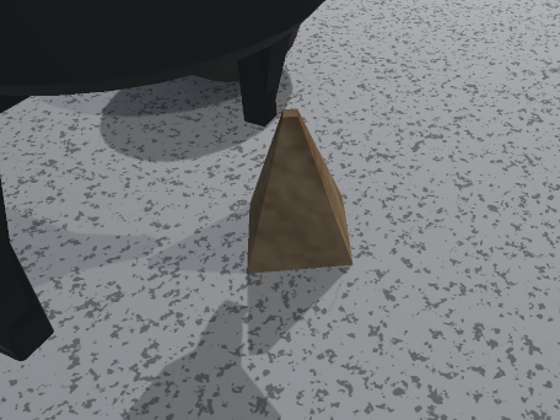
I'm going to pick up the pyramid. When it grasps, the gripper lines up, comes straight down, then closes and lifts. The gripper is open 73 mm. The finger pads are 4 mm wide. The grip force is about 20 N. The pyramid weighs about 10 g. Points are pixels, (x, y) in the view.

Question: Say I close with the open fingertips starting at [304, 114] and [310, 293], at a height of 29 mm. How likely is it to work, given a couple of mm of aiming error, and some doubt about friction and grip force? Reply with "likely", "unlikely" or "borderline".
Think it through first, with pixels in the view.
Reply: Way in: clear.
The fingers overlap it by 16 mm from their tips.
Width at the pads: 12 mm
Once gripped, the pads press on it about 20° from head-on.
Weight: about 10 g
Center of mass: [296, 202], 4 mm horizontally from the middle of where it's gripped
The pads can hold that.
Answer: likely
